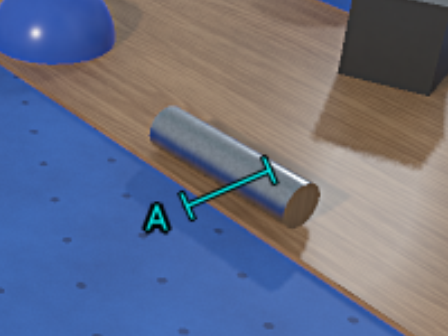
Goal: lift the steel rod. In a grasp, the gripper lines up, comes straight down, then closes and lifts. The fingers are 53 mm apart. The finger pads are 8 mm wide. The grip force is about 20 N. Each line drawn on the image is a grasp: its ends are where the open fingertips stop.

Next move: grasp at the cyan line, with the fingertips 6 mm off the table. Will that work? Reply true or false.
true
